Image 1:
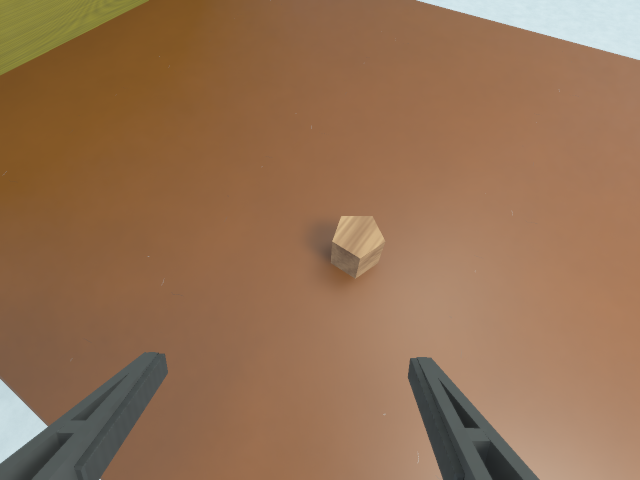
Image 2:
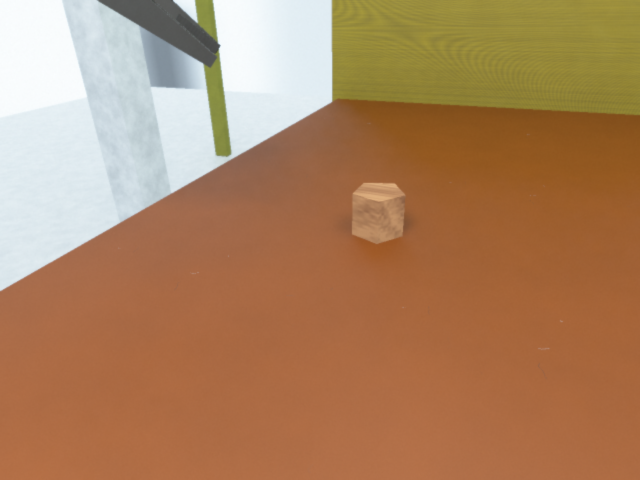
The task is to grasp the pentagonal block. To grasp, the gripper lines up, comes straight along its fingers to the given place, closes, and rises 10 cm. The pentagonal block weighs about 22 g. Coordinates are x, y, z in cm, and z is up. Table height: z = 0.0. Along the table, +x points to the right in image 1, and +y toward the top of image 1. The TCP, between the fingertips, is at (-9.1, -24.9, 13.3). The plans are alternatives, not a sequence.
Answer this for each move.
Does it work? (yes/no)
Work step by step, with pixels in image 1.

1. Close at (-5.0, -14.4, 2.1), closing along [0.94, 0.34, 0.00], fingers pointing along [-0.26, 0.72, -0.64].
Open fingertips: (313, 265) and (402, 236)
Their height above the table: 2.1 cm
Way in: clear.
The fingers overlap it by 1.9 cm from their tips.
Width at the pads: 3.3 cm
Once gripped, the pads press on it about 20° from head-on.
Weight: about 22 g
Center of mass: (355, 245)
The pads can hold that.
Answer: yes

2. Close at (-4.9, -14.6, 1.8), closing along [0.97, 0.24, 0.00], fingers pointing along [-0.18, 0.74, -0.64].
Open fingertips: (312, 264) and (404, 245)
Their height above the table: 1.8 cm
Way in: clear.
The fingers overlap it by 1.8 cm from their tips.
Width at the pads: 3.3 cm
Once gripped, the pads press on it about 20° from head-on.
Weight: about 22 g
Center of mass: (355, 245)
The pads can hold that.
Answer: yes

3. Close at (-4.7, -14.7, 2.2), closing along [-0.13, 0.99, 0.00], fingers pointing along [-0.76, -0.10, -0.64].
Open fingertips: (353, 214) and (373, 299)
Their height above the table: 2.2 cm
Way in: clear.
The fingers overlap it by 2.0 cm from their tips.
Width at the pads: 3.4 cm
Once gripped, the pads press on it about 20° from head-on.
Weight: about 22 g
Center of mass: (355, 245)
The pads can hold that.
Answer: yes

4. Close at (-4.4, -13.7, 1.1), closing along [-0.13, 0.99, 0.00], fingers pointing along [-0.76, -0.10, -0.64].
Open fingertips: (355, 211) and (374, 291)
Their height above the table: 1.1 cm
Way in: clear.
The fingers overlap it by 1.8 cm from their tips.
Width at the pads: 3.2 cm
Once gripped, the pads press on it about 20° from head-on.
Weight: about 22 g
Center of mass: (355, 245)
The pads can hold that.
Answer: yes

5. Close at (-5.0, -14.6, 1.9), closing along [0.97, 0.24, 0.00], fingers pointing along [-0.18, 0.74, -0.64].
Open fingertips: (311, 263) and (403, 243)
Their height above the table: 1.9 cm
Way in: clear.
The fingers overlap it by 1.9 cm from their tips.
Width at the pads: 3.3 cm
Once gripped, the pads press on it about 20° from head-on.
Weight: about 22 g
Center of mass: (355, 245)
The pads can hold that.
Answer: yes

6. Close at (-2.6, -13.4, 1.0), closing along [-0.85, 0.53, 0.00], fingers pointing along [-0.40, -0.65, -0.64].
Open fingertips: (345, 227) and (428, 269)
Their height above the table: 1.0 cm
Way in: clear.
The fingers overlap it by 0.9 cm from their tips.
They only catch its edge, so the first finger pushes it aside.
Answer: no
